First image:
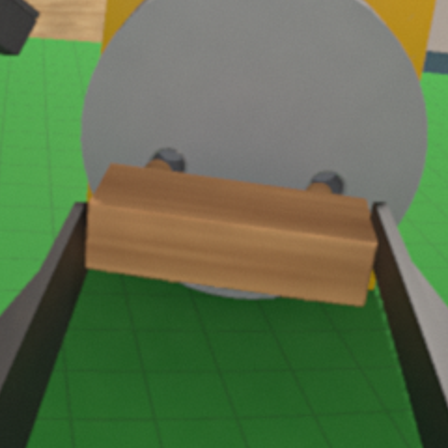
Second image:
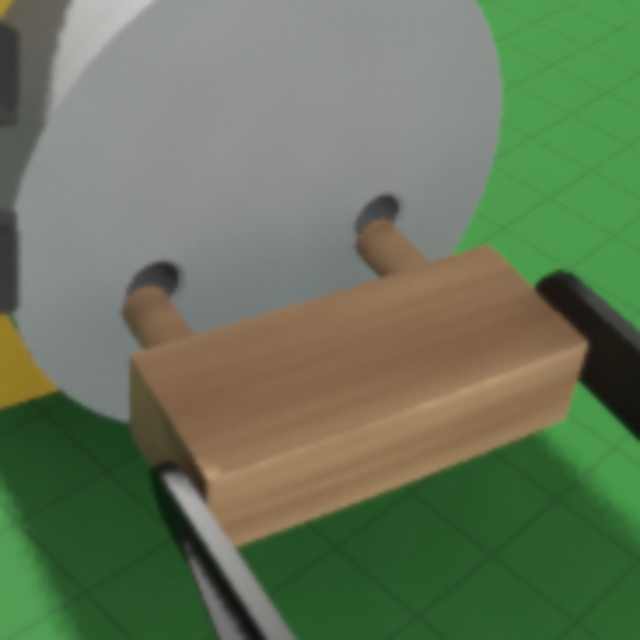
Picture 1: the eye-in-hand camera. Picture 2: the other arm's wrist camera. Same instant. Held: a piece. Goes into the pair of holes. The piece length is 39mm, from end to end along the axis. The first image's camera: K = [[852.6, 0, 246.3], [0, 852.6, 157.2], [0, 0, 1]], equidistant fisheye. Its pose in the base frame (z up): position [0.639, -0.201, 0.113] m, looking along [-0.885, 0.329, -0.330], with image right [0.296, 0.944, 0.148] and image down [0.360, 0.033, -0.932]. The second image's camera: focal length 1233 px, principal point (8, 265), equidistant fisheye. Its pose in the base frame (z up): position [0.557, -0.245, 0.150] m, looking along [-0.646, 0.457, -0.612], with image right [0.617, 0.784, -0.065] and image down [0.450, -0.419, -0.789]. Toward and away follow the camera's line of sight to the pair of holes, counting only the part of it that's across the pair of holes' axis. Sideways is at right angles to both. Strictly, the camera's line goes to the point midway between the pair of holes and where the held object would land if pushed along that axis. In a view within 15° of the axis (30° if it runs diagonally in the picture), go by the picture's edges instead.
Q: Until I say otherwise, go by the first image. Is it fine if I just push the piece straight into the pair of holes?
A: Not yet. Swing the piece's back end 2 deg to the right, pivoting on its leading end. Shift the piece 2 mm to the right and 1 mm nearer to the camera. Then slide it straight in.
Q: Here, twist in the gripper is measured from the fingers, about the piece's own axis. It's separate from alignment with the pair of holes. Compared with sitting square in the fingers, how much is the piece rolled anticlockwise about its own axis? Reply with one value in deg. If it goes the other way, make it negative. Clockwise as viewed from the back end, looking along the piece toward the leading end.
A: -8
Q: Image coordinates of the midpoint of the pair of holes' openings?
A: (247, 178)
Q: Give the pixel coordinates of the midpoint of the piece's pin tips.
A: (237, 184)
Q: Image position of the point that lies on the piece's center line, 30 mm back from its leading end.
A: (230, 238)
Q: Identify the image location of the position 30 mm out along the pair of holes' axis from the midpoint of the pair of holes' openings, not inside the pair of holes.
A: (248, 232)
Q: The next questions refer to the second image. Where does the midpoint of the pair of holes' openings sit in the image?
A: (272, 253)
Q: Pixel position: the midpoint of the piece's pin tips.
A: (262, 269)
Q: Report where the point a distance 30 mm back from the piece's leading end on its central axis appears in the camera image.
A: (372, 404)
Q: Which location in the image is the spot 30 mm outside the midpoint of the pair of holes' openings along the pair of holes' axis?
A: (391, 384)
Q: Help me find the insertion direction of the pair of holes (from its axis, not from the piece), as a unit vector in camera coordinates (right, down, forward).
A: [-0.35, -0.55, 0.75]
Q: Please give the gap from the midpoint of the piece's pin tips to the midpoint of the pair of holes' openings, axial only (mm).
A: 1 mm
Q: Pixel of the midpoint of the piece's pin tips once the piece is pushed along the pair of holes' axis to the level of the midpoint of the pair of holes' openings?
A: (259, 265)
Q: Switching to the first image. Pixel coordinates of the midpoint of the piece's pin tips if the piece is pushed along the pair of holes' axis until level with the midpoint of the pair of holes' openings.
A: (237, 182)
